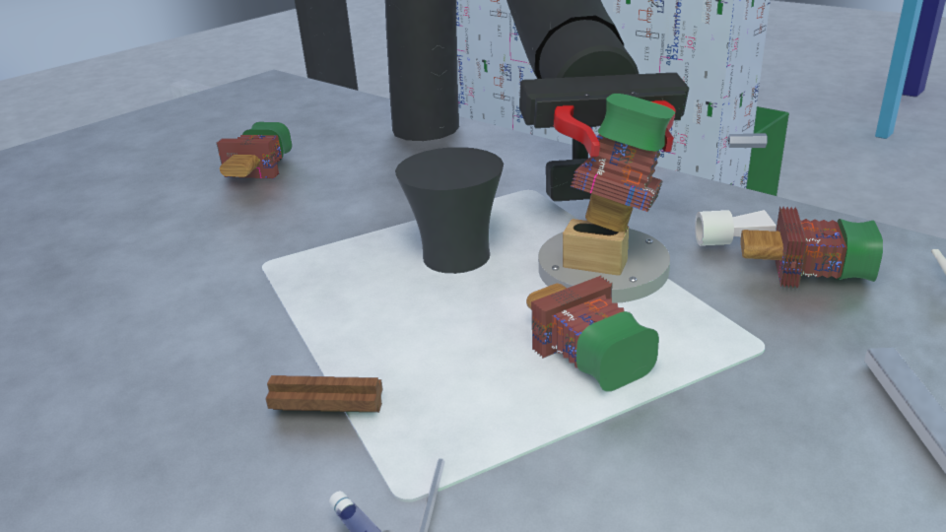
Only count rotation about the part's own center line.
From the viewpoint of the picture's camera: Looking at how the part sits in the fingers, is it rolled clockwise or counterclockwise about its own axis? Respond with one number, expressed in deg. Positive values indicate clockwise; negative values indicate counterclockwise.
+32

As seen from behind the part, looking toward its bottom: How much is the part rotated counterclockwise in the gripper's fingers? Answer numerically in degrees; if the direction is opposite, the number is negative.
-32

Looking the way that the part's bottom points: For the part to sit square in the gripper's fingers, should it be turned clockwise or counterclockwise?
Counterclockwise

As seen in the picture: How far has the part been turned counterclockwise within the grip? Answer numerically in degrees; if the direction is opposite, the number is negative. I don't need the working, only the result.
-32
